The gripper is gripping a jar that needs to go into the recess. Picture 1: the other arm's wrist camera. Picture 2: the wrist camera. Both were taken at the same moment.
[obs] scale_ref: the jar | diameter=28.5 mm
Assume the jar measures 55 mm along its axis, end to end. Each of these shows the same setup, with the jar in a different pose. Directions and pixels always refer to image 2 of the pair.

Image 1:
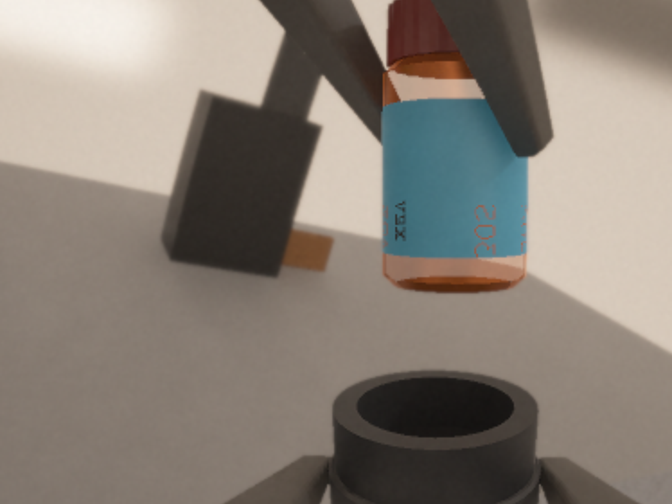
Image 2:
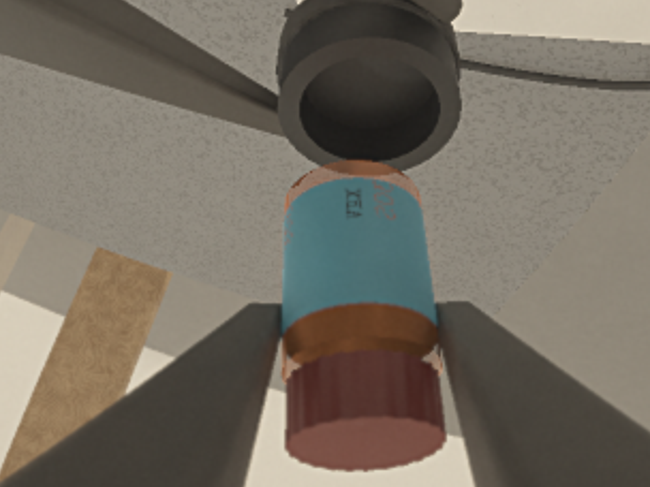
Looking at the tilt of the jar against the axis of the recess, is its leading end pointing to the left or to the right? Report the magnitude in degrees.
Left, 3°
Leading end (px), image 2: [352, 199]
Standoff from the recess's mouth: 26.5 mm

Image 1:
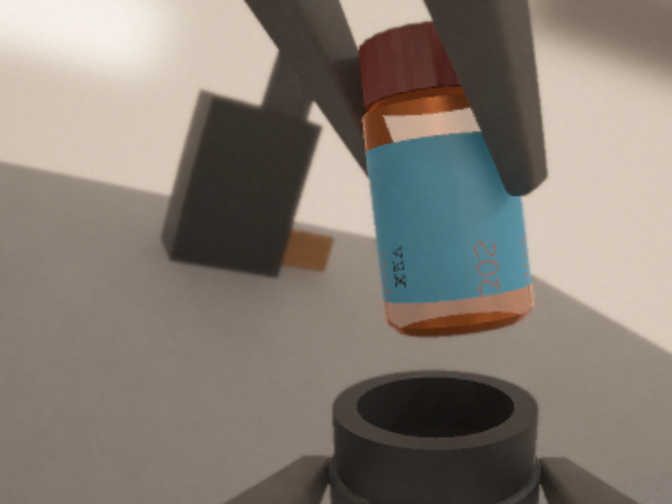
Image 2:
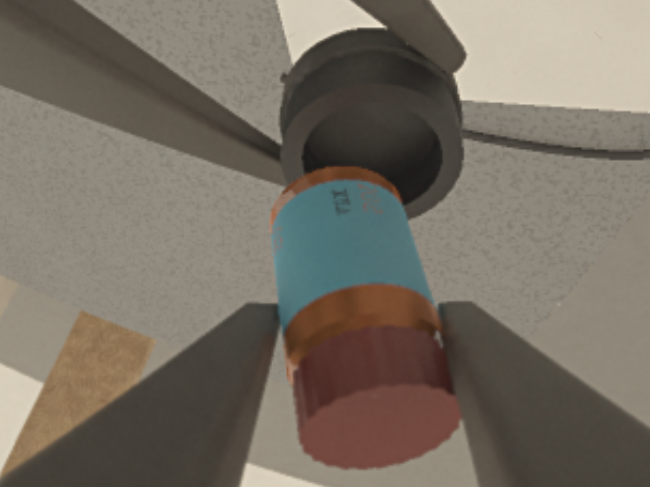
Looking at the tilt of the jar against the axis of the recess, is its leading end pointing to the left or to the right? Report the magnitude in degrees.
Left, 9°
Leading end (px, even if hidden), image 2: [335, 212]
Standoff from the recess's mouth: 19.6 mm

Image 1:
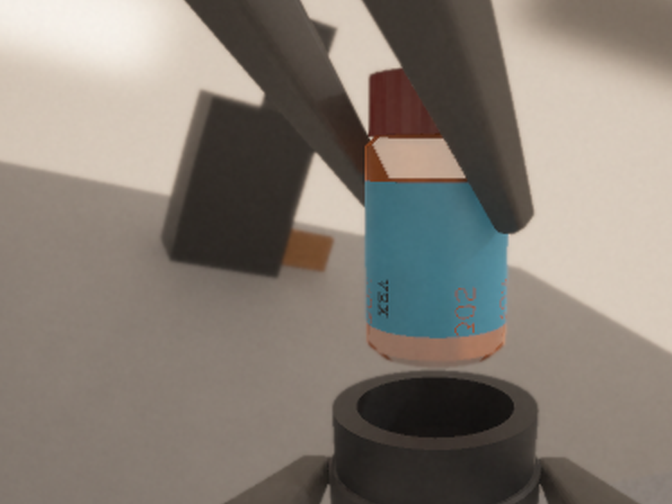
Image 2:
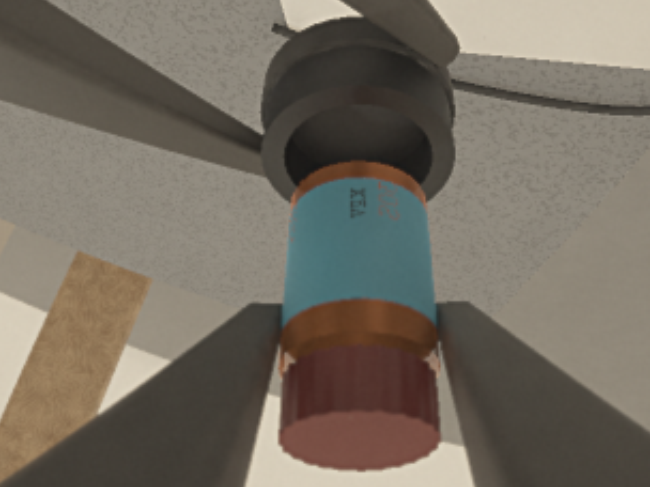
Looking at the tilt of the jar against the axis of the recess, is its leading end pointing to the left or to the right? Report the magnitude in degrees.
0°
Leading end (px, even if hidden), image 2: [358, 201]
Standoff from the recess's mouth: 12.4 mm
